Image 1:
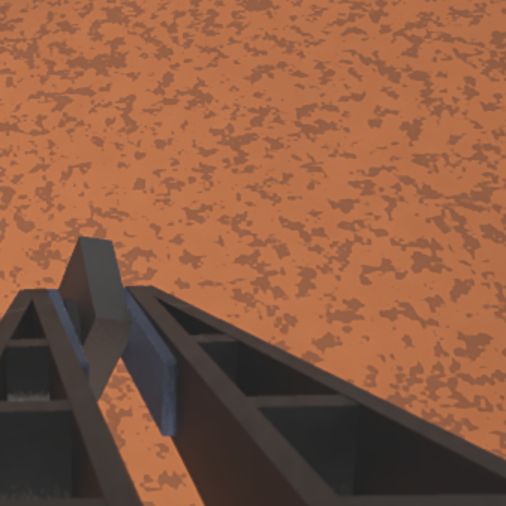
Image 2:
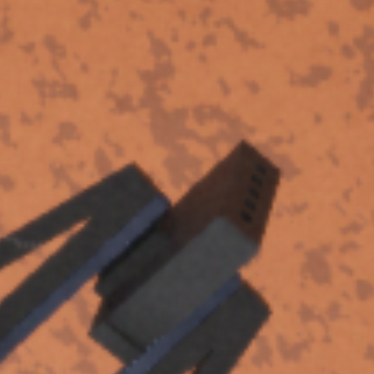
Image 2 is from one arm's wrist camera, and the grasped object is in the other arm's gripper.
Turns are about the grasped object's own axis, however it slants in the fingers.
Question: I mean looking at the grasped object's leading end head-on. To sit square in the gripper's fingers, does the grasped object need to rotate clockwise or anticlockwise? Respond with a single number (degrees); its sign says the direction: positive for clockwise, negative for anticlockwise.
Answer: 14

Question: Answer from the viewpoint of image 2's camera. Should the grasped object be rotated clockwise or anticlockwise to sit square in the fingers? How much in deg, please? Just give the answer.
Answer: Clockwise, 14°

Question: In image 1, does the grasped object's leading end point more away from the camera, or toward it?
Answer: Away

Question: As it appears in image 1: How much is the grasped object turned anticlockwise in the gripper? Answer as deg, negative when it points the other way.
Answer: -14
